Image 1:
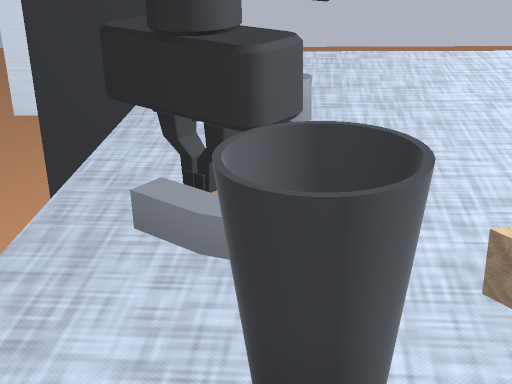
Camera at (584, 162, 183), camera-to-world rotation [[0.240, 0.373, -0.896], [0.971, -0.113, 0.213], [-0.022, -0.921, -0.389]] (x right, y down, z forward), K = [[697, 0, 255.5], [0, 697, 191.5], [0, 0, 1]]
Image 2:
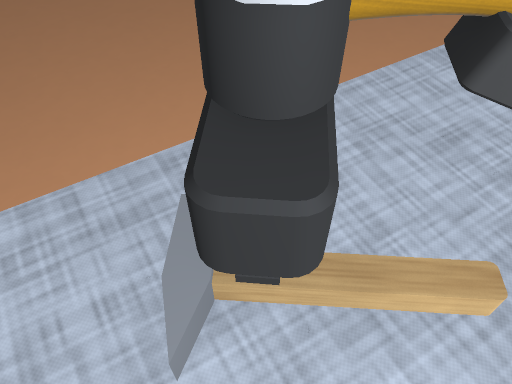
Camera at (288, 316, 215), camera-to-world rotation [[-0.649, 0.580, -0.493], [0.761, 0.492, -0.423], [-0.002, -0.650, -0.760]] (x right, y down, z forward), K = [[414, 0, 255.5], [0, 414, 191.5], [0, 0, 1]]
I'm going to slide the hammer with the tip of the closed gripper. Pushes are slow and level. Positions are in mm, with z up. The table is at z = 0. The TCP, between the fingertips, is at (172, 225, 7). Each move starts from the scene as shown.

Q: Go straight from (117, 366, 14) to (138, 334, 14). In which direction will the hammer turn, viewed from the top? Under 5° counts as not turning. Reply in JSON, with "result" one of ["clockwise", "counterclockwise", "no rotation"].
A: {"result": "no rotation"}

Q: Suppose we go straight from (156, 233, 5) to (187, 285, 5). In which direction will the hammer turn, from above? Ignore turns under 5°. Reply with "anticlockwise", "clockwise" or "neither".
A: clockwise

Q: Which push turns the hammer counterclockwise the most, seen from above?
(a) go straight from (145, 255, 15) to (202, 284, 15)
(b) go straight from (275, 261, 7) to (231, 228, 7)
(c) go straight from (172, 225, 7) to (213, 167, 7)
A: (c)

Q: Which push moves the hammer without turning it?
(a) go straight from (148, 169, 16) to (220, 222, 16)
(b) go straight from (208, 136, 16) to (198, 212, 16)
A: (a)

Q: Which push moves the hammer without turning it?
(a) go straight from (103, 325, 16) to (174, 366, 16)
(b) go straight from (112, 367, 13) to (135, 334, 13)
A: (b)
